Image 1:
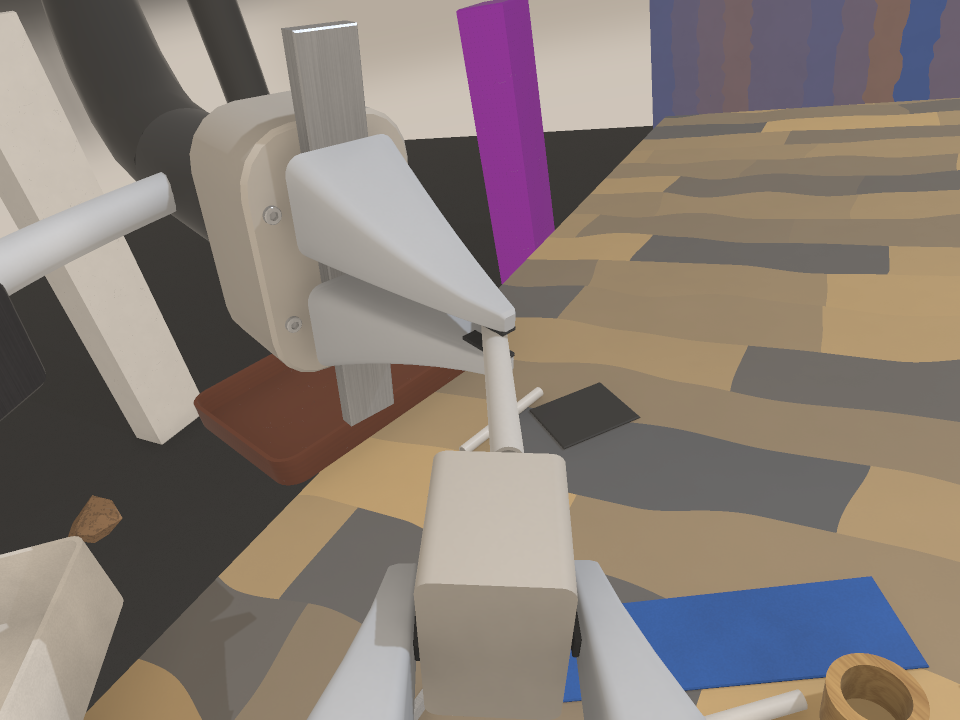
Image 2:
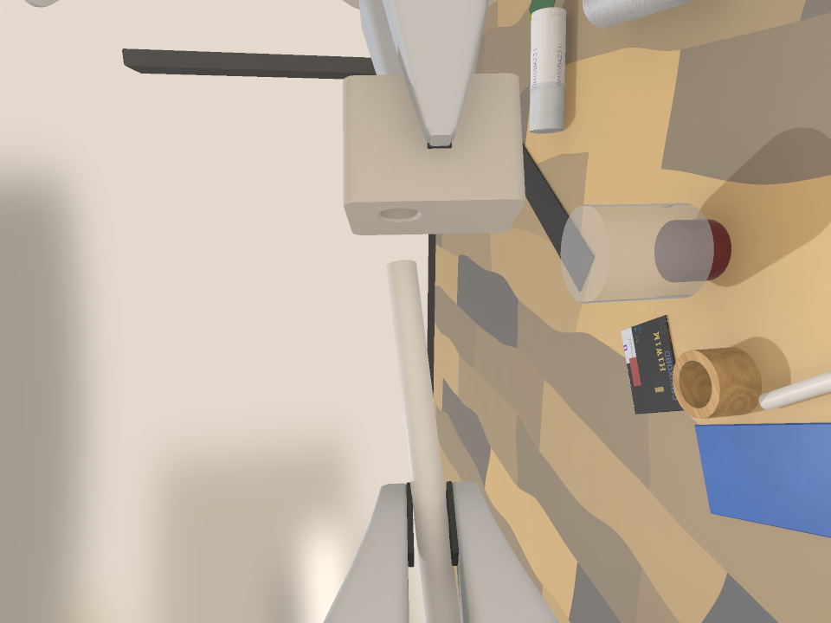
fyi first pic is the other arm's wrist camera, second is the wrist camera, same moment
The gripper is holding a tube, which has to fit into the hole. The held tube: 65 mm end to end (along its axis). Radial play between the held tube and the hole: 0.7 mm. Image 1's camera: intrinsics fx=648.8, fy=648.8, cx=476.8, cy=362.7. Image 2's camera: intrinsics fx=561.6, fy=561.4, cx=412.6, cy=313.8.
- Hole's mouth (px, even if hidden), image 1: (482, 496)
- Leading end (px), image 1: (507, 460)
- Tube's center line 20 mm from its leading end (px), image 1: (501, 398)
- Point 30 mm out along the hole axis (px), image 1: (488, 385)
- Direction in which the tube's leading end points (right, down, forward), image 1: [0.03, 0.50, -0.86]
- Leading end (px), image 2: (401, 264)
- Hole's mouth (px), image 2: (399, 215)
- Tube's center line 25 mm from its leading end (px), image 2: (416, 391)
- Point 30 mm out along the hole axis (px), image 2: (402, 371)
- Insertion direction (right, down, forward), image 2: [-0.02, -0.99, 0.15]
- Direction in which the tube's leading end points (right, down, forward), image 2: [-0.12, -0.97, 0.22]
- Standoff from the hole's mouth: 8.8 mm
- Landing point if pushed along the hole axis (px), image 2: (400, 222)
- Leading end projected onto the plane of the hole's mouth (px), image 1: (507, 497)

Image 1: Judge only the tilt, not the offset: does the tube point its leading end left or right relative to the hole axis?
Right

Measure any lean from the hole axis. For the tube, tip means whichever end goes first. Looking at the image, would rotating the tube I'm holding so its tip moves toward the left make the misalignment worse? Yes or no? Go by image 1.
No

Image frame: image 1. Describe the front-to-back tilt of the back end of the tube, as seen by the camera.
Leaning away from the camera

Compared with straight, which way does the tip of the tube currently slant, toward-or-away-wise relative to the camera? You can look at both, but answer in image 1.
Toward the camera

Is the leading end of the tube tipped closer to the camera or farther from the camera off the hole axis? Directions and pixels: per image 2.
Farther

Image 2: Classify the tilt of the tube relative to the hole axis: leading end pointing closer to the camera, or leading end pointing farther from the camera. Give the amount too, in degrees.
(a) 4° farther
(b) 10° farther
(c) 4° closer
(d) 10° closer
a
